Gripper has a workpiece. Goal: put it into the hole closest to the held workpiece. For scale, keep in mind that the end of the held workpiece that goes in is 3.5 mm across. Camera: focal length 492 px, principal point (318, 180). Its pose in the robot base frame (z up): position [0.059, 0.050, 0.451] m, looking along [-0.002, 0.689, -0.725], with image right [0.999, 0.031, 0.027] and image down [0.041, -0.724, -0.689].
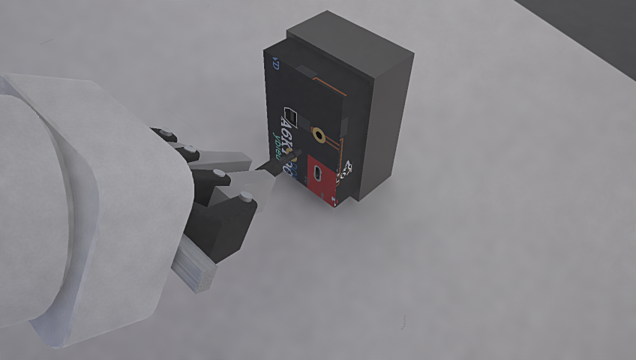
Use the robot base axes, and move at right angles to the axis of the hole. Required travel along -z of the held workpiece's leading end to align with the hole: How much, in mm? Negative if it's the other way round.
1.8

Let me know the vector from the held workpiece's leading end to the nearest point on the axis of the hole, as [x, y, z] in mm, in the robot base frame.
[-1.8, 1.6, -1.8]

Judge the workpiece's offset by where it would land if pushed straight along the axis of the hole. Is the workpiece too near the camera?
Yes

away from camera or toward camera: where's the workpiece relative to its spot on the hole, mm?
toward camera, 2.9 mm

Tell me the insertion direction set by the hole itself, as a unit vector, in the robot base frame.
[0.67, 0.74, 0.00]

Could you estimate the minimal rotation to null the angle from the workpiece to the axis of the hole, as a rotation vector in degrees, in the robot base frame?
[0, 0, 0]

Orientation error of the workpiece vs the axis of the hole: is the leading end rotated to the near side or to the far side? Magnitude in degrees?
0°

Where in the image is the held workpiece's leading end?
(299, 150)

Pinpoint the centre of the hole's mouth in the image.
(319, 135)

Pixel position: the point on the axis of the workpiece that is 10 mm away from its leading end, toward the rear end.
(283, 160)

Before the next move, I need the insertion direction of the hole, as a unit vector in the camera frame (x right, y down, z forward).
[0.70, -0.51, 0.51]

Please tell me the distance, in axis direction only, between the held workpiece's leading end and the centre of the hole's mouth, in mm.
15.1

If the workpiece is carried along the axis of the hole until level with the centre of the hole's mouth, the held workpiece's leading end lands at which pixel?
(322, 134)

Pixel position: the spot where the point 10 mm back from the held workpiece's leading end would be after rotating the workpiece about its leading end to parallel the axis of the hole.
(283, 160)
